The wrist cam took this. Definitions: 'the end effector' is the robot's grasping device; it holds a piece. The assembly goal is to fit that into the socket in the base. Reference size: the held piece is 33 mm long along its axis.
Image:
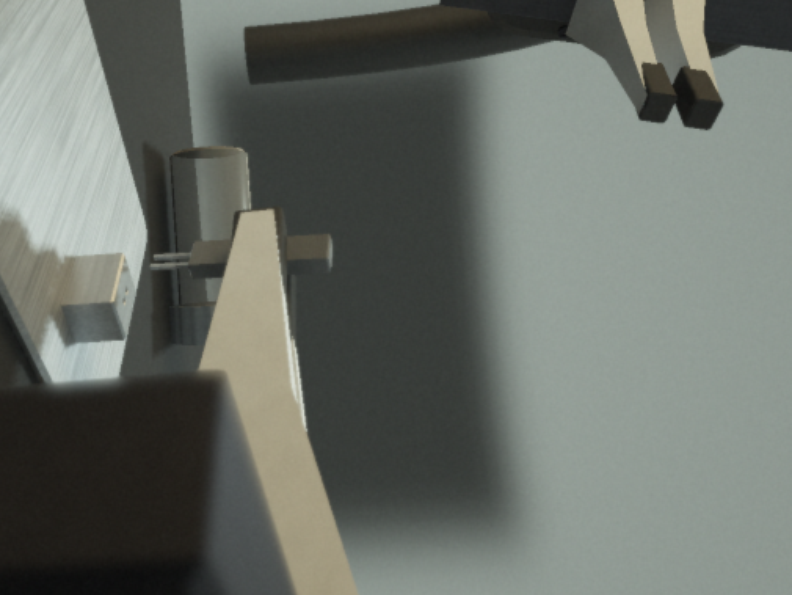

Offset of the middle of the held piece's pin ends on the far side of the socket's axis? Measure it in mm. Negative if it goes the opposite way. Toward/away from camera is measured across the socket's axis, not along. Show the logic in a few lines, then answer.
Tip at (152, 262), socket at (125, 295)
Gap along the axis ≈ 3.7 mm
Pushed straight in, it lands at (132, 263)
Its miss has a component of 8.8 px away from the camera
Scale that way ≈ 1.53 px/mm
Offset = 8.8 / 1.53 = 5.8 mm
So: +5.8
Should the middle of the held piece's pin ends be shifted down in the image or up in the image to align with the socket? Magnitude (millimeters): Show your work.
Tip at (152, 262), socket at (125, 295)
Gap along the axis ≈ 3.7 mm
Pushed straight in, it lands at (132, 263)
Its miss has a component of 31.6 px up in the image
Scale that way ≈ 5.67 px/mm
Offset = 31.6 / 5.67 = 5.6 mm
So: Down, 5.6 mm
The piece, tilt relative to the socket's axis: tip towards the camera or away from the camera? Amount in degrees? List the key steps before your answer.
If it were straight, the piece would be seen about 77° from end-on
It's seen about 68° from end-on
Its rear end leans 77 - 68 = 9° towards the camera, so its tip points away from the camera
So: Away, 9°
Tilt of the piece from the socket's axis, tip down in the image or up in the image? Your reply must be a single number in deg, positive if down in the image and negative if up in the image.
-1
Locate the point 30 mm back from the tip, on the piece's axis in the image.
(316, 253)
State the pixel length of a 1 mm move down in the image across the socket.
5.8
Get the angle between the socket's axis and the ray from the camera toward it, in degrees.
74°
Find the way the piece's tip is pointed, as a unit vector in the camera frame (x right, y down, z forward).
[-0.98, 0.05, 0.18]
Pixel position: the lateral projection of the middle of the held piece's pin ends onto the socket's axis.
(146, 294)
